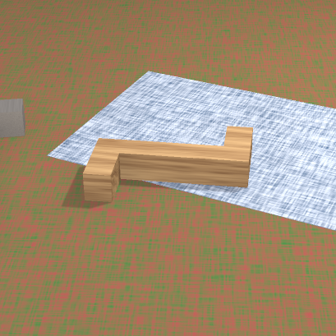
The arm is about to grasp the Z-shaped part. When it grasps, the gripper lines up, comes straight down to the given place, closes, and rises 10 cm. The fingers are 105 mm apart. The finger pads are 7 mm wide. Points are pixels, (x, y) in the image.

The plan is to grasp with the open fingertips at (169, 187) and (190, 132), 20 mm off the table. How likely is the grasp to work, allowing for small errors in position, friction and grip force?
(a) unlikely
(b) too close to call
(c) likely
c
